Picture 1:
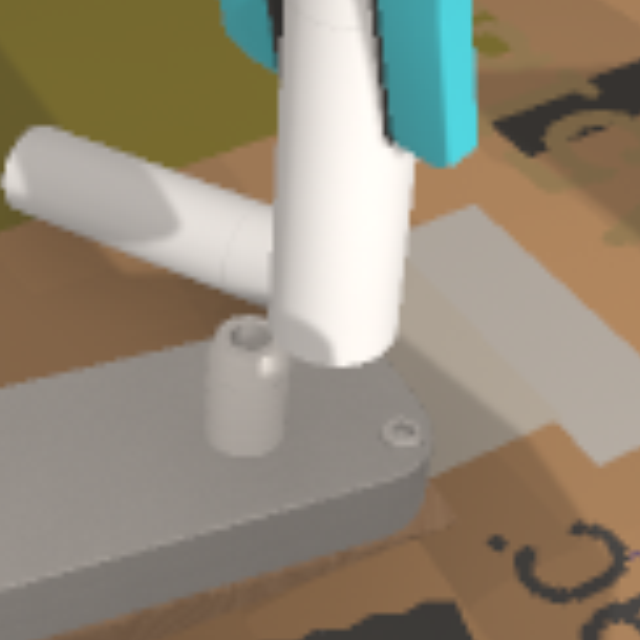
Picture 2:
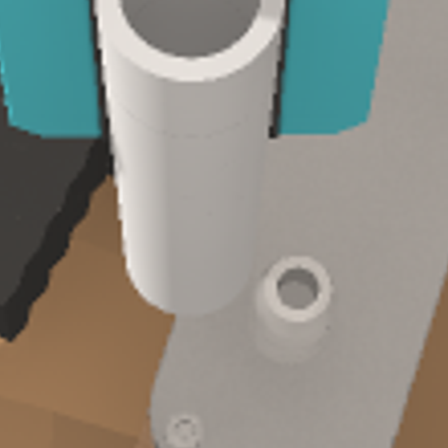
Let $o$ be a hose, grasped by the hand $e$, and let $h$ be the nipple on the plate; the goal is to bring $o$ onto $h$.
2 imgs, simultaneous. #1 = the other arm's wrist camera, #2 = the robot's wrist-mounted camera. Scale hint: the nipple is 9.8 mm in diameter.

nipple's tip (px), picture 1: [250, 336]
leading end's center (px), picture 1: [332, 325]
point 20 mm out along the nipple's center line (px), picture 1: [262, 191]
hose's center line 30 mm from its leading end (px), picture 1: [351, 84]
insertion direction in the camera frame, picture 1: [-0.07, 0.82, 0.57]
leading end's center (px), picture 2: [189, 255]
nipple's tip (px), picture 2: [297, 288]
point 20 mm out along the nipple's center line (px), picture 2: [314, 223]
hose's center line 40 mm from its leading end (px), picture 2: [190, 51]
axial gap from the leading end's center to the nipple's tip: 9.9 mm
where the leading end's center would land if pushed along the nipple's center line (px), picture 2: [189, 285]
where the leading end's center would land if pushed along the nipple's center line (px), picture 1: [324, 395]
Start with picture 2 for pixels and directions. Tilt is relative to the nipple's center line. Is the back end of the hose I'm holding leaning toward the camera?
No.
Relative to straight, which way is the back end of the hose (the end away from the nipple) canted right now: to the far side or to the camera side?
Far side
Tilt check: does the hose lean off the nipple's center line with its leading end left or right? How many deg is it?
0°
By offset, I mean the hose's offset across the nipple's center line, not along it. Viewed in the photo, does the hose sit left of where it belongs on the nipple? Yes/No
Yes
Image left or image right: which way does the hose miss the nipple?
Image left
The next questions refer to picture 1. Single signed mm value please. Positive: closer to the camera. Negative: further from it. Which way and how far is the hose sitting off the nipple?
8.8
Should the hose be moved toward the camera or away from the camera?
away from the camera
